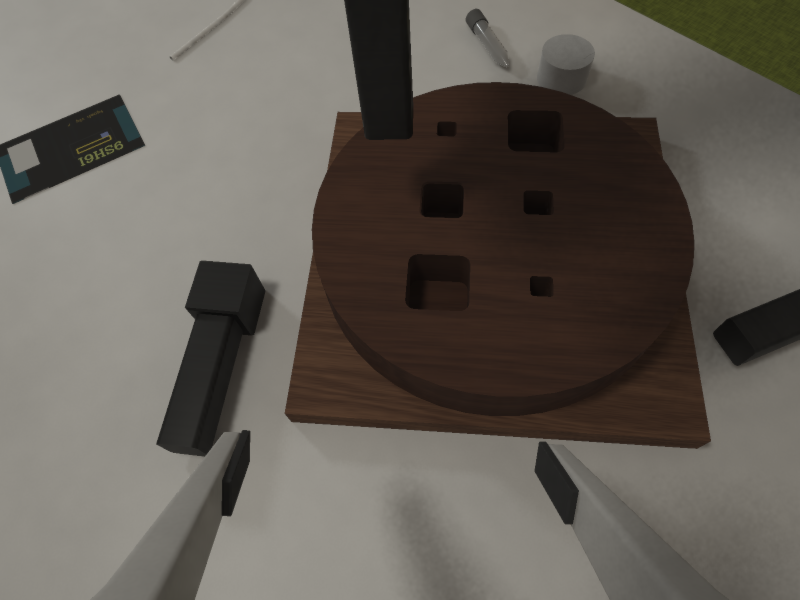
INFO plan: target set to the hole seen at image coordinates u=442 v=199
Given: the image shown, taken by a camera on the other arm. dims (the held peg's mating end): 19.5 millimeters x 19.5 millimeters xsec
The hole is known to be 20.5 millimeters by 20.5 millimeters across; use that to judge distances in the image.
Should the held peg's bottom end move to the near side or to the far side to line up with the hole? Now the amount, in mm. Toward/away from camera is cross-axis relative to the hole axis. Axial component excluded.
0 mm

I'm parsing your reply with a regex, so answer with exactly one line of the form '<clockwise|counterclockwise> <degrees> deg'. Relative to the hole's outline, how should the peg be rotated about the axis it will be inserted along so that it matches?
clockwise 3 deg

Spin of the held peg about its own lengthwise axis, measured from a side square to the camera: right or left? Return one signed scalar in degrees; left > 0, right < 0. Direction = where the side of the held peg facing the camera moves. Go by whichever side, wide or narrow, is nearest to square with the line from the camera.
6

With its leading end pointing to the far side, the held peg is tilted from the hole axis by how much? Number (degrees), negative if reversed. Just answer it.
0
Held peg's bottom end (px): [389, 121]
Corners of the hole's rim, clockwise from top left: [423, 182], [464, 183], [463, 217], [420, 215]
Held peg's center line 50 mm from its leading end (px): [378, 9]
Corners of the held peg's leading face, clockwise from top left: [366, 104], [413, 103], [412, 139], [364, 140]
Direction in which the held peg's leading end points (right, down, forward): [0.05, 0.46, 0.89]
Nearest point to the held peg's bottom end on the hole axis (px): [444, 118]
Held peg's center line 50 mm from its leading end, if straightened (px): [378, 9]
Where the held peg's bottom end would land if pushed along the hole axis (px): [396, 202]
